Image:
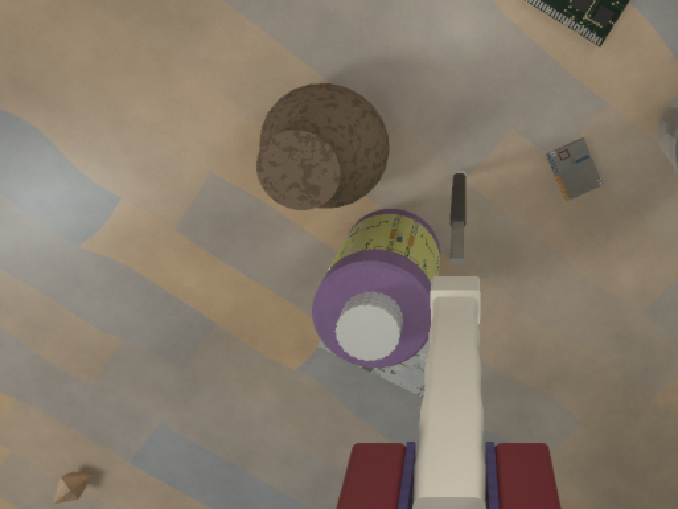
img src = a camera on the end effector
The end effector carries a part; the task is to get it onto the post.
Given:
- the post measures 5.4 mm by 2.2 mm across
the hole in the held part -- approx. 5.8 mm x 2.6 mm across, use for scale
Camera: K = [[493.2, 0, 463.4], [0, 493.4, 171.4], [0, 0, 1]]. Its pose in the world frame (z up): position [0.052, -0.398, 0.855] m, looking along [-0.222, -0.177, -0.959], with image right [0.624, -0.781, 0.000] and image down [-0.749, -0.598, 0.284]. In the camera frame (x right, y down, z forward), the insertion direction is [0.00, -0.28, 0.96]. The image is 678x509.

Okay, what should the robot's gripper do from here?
It's lined up and straight, so slide it straight on.

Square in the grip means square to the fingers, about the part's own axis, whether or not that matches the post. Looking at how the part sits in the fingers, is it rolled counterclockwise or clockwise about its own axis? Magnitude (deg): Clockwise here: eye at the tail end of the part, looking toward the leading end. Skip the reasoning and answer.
0.0°

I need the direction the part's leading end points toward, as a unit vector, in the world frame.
[0.00, 0.00, -1.00]

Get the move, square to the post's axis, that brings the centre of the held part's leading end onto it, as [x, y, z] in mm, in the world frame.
[0.0, 0.0, 0.0]
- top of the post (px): (456, 261)
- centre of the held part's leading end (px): (455, 292)
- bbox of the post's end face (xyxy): [449, 258, 463, 263]
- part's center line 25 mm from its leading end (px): (454, 338)
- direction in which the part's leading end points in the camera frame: [0.00, -0.28, 0.96]
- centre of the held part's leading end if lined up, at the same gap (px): (455, 292)
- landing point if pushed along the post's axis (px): (456, 261)
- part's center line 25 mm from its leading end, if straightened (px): (454, 338)
